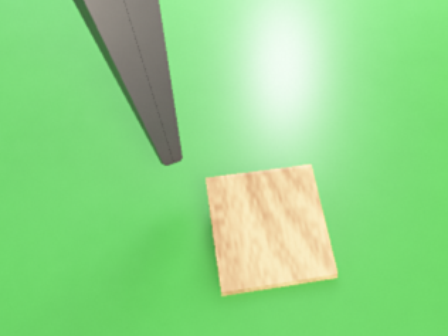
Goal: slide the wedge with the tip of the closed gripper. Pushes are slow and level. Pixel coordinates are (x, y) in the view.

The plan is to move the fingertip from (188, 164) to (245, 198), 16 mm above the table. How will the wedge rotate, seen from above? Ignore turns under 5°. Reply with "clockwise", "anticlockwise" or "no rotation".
anticlockwise
